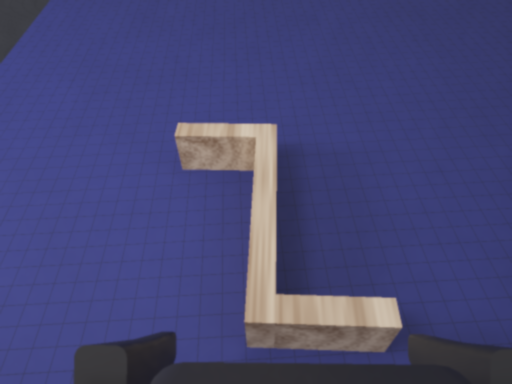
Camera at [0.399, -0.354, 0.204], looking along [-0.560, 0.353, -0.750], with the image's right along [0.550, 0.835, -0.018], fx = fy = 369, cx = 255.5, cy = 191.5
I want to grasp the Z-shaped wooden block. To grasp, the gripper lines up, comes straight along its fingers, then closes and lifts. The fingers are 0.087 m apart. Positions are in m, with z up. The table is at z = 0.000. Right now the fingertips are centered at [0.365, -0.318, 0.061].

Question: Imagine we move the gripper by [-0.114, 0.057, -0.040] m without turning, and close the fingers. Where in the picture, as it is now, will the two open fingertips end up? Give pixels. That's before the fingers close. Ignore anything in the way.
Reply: [190, 177] and [318, 177]

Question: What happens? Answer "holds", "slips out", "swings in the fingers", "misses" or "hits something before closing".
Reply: holds
